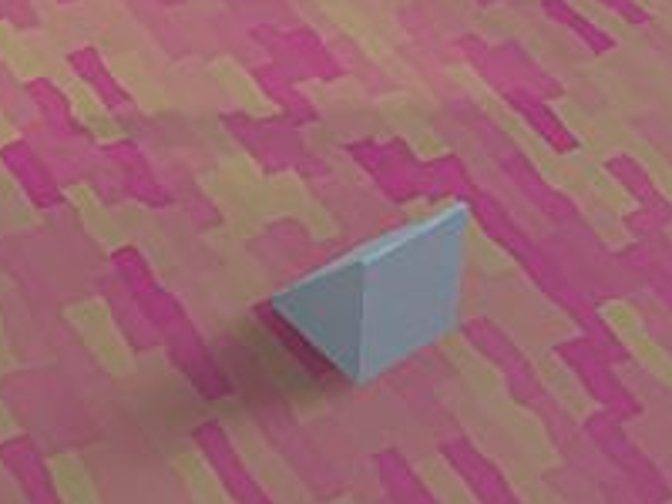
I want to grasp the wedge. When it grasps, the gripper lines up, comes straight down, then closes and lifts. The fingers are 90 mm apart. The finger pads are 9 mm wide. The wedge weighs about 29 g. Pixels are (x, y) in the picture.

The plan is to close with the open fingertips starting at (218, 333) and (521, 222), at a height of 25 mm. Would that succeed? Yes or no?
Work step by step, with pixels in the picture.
Way in: clear.
The fingers overlap it by 21 mm from their tips.
Width at the pads: 36 mm
Once gripped, the pads press on it about 10° from head-on.
Weight: about 29 g
Center of mass: (378, 286), 5 mm horizontally from the middle of where it's gripped
The pads can hold that.
Answer: Yes
